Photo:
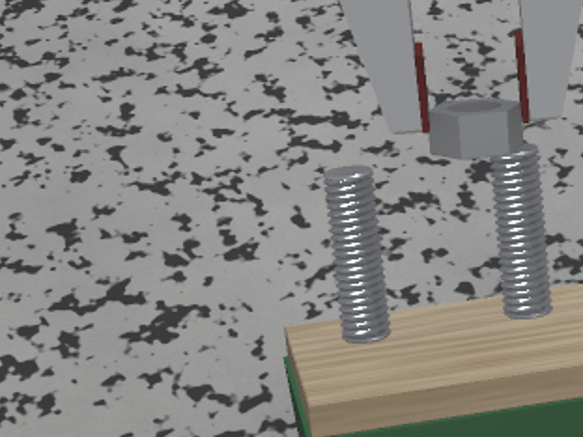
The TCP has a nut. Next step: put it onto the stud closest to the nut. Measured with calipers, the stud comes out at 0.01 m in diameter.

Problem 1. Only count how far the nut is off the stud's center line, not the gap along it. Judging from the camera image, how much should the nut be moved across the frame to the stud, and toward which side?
7.0 mm toward the right
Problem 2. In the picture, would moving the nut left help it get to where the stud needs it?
No
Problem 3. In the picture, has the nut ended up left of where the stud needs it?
Yes
